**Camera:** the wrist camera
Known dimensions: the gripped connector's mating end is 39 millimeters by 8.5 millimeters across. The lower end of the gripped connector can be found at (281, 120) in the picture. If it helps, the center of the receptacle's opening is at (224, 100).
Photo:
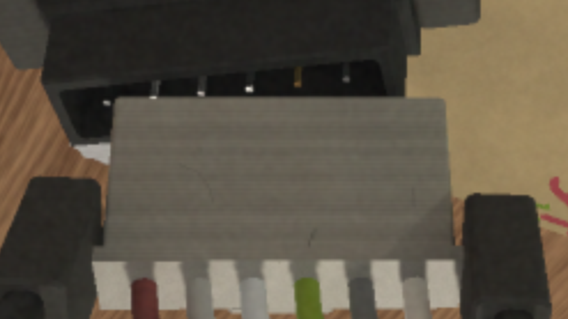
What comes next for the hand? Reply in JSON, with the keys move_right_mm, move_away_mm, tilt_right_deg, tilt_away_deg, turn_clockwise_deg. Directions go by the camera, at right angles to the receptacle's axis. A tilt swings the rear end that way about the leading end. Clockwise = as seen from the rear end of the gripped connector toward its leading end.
{"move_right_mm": -7.1, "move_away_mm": 1.5, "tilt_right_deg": -3, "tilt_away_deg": 0, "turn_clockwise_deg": -11}

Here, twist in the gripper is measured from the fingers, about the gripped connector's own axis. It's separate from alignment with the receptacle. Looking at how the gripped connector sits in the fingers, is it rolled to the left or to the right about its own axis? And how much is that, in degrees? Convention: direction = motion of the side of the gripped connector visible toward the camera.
0.0°

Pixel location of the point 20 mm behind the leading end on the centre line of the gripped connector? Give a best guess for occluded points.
(280, 252)

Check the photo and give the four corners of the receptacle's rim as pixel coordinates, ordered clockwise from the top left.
(56, 90), (378, 58), (390, 109), (79, 139)

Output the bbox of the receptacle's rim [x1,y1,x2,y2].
[56, 58, 390, 139]

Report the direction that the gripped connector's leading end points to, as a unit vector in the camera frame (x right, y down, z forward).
[-0.03, -0.81, 0.59]

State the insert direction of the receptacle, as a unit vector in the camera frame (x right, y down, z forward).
[0.02, -0.81, 0.59]

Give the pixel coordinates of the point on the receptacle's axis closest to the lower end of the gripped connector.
(221, 122)

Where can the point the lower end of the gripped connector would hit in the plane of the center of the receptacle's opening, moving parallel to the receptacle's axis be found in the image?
(283, 97)

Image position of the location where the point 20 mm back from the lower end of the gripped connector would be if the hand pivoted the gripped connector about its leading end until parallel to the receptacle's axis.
(270, 252)
